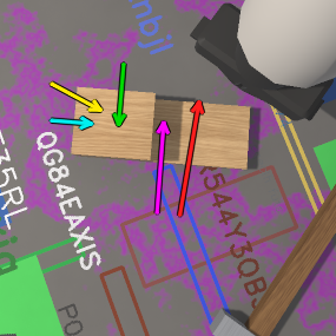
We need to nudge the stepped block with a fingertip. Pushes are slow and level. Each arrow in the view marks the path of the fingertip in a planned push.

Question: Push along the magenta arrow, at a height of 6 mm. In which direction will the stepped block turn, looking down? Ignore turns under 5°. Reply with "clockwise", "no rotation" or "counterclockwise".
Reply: counterclockwise
